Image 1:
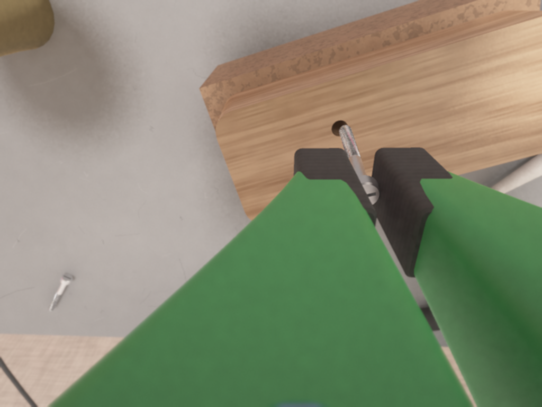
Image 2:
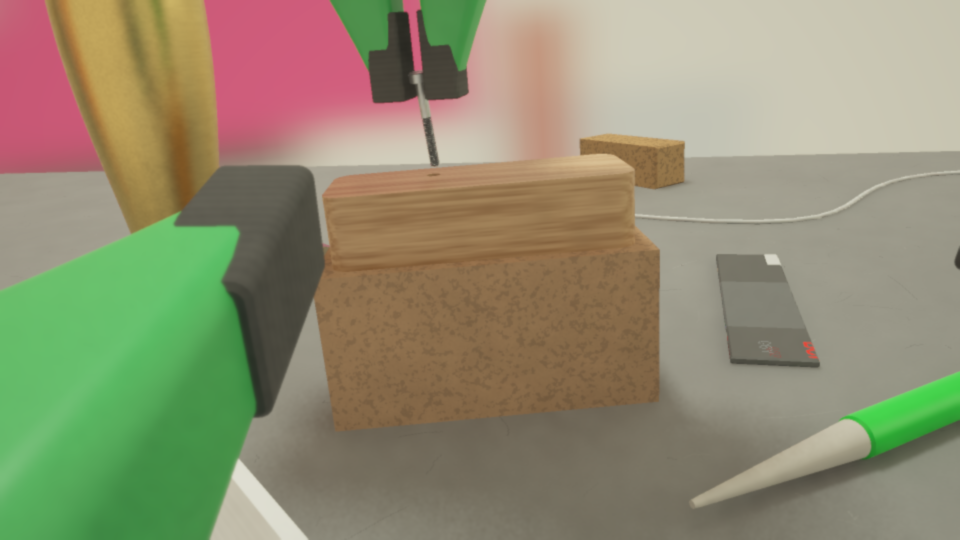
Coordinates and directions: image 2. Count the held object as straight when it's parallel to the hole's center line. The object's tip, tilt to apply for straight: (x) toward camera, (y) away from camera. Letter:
x

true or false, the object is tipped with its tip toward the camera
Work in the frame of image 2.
false

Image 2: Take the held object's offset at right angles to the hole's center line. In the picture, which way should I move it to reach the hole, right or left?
left

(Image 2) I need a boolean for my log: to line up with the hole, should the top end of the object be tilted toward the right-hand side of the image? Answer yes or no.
yes

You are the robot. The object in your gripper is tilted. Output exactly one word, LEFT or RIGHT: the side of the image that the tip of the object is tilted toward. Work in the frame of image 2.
RIGHT
